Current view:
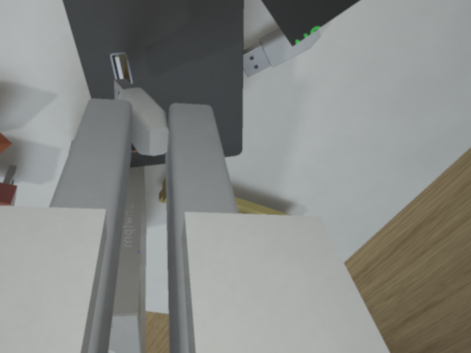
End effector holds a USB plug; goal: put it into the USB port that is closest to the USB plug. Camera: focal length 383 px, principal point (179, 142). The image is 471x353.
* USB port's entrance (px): (121, 69)
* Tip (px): (120, 94)
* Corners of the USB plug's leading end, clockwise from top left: (113, 79), (126, 78), (127, 109), (115, 111)
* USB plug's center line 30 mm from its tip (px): (150, 131)
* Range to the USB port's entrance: 14.8 cm
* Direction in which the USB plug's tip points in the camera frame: [-0.41, -0.45, 0.79]
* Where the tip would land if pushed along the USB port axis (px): (122, 76)
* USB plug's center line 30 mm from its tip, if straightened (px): (114, 150)
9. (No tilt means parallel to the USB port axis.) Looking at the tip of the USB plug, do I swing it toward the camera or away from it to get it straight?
Toward
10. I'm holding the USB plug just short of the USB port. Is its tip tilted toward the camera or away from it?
Away from the camera.
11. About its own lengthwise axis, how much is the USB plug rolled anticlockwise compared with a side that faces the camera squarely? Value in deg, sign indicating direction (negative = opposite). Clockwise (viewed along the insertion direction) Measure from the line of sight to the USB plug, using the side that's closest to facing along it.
-35
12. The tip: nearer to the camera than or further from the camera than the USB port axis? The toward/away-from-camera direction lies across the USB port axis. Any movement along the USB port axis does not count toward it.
Further
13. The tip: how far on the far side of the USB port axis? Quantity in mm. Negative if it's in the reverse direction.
3
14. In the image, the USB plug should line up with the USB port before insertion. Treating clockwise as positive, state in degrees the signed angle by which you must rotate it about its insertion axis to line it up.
-11°
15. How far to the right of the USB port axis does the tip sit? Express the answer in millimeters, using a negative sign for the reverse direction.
1
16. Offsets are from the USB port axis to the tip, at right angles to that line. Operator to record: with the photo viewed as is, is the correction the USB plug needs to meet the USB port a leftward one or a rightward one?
Leftward
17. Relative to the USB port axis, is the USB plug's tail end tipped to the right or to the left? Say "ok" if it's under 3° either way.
Right
